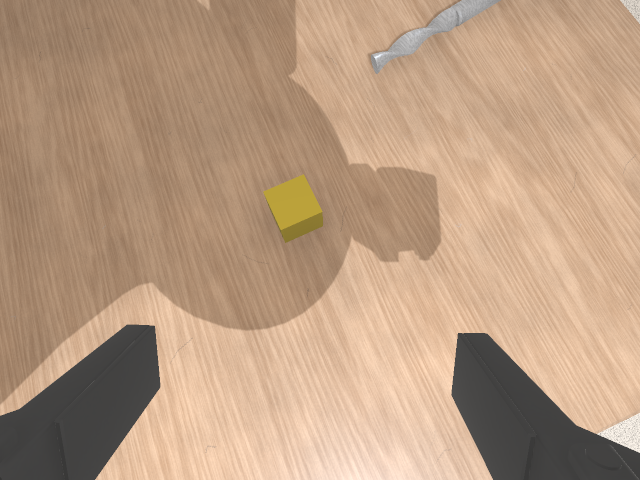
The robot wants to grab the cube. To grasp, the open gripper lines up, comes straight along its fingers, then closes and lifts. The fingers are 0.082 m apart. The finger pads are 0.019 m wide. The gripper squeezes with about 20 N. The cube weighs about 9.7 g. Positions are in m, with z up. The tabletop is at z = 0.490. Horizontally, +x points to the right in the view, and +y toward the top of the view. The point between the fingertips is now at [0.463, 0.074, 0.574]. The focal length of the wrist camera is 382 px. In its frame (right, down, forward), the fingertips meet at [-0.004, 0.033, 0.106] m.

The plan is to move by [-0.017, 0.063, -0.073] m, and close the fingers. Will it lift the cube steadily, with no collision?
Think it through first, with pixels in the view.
Open fingertips: [200, 226] and [362, 229]
Their height above the table: 0.012 m
Way in: clear.
The fingers overlap it by 0.011 m from their tips.
Width at the pads: 0.024 m
Once gripped, the pads press on it about 10° from head-on.
Weight: about 9.7 g
Center of mass: [294, 209]
The pads can hold that.
Answer: Yes
